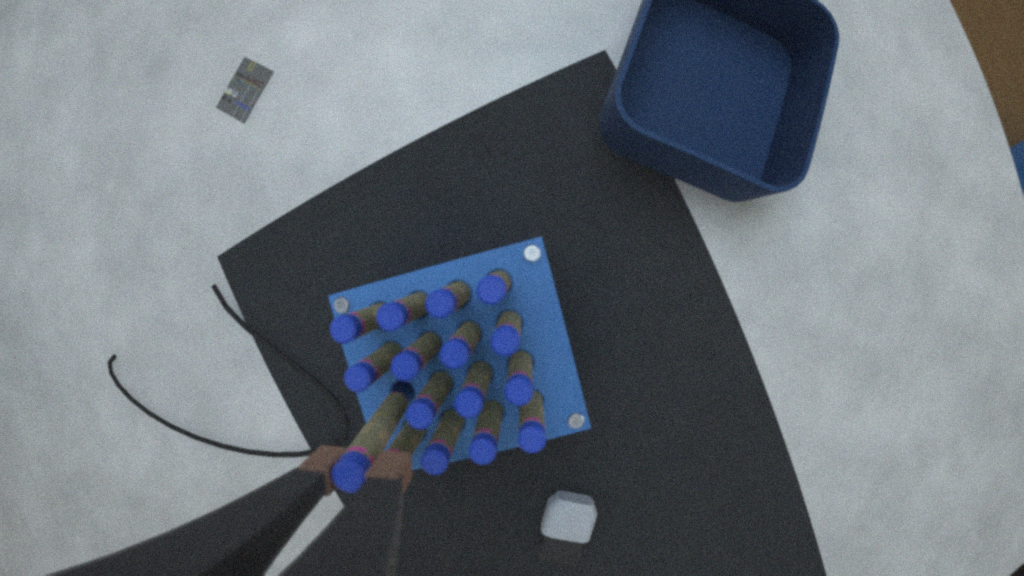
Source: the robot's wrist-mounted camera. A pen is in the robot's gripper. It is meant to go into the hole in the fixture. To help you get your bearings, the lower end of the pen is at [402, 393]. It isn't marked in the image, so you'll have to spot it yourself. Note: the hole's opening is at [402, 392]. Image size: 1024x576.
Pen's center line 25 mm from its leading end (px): [392, 408]
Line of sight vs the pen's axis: 17 degrees
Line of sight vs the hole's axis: 20 degrees
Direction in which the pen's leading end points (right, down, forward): [-0.04, -0.06, 1.00]
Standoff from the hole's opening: 0.02 cm
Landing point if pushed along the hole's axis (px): [403, 392]
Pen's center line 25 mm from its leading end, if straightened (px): [388, 409]
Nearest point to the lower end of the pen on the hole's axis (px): [402, 392]
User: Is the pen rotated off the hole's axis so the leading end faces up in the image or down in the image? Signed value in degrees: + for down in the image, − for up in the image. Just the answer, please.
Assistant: 0
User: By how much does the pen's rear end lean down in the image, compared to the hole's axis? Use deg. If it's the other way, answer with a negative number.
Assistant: 0
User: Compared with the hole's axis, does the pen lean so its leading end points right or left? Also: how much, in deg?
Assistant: 4 degrees left
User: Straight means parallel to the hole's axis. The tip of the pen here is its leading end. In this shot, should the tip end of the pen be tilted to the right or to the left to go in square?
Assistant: It should be tilted to the right.
